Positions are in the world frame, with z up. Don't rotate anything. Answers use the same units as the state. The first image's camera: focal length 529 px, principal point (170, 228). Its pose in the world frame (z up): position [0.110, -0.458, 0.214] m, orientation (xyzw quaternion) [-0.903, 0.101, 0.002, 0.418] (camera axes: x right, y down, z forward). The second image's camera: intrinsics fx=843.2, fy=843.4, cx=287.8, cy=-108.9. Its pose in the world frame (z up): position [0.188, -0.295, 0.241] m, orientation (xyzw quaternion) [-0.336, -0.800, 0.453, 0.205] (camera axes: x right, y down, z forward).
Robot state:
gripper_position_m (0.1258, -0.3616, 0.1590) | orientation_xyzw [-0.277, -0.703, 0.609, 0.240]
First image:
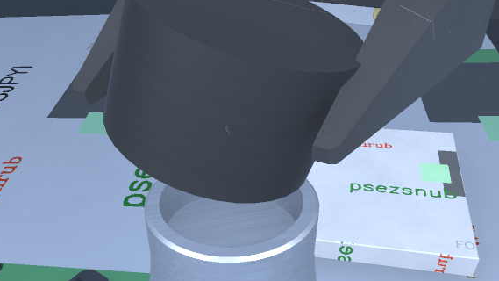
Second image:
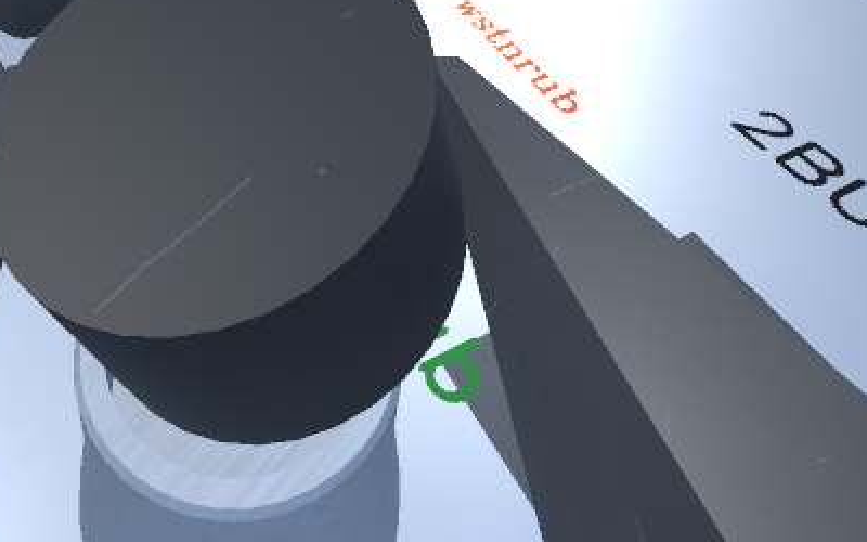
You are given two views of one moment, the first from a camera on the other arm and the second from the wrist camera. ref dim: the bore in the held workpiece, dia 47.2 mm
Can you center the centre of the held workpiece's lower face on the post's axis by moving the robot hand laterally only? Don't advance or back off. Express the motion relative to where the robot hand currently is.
(0.0049, -0.0012, 0.0000)
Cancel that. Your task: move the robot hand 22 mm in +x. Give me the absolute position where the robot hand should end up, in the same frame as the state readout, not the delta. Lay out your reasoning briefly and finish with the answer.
Now at (0.1258, -0.3616, 0.1590)
Move by (0.0220, 0.0000, 0.0000)
x: 0.1258 + 0.0220 = 0.1478
y: -0.3616 + 0.0000 = -0.3616
z: 0.1590 + 0.0000 = 0.1590
Final answer: (0.1478, -0.3616, 0.1590)
